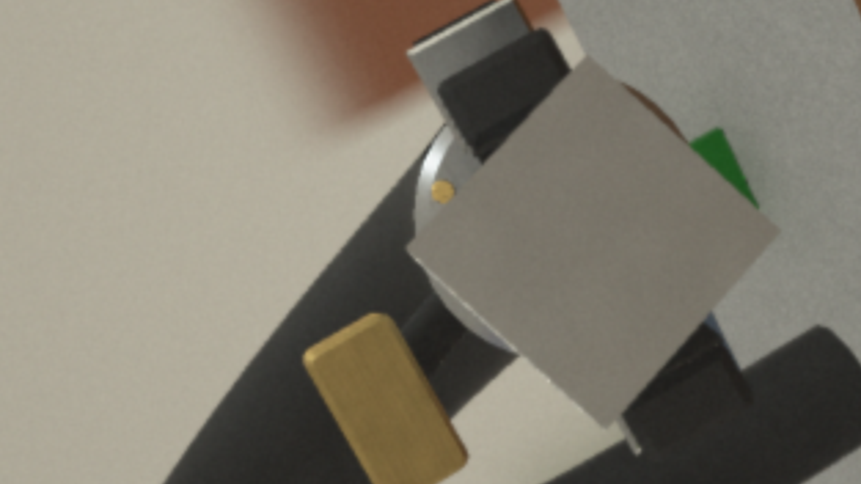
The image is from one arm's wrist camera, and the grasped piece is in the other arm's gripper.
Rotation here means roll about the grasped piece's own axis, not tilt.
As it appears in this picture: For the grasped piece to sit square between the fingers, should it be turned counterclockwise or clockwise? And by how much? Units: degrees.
clockwise, 17°
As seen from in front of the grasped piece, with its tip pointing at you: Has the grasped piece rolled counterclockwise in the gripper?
yes
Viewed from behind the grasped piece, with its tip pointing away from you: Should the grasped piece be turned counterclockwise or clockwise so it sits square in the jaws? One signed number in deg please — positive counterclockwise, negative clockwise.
17
